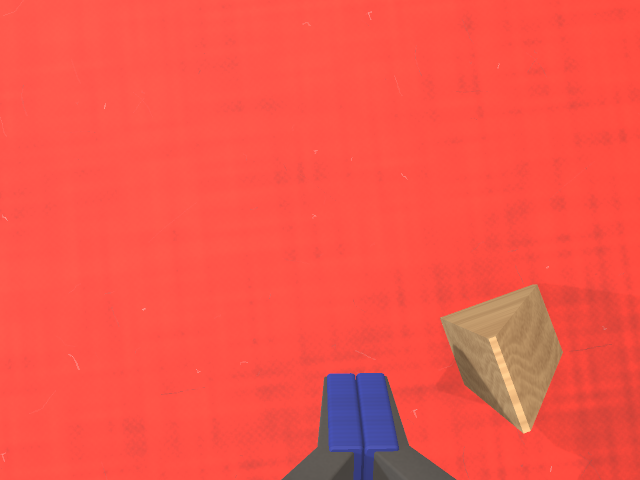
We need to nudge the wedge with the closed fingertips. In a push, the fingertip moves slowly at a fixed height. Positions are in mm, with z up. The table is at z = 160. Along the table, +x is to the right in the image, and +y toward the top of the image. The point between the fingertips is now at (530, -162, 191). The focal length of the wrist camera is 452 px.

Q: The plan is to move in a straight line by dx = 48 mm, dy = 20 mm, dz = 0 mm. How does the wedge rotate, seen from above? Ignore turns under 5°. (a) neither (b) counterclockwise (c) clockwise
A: c

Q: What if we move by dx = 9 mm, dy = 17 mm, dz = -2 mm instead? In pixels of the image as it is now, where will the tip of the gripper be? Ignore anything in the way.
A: (383, 340)
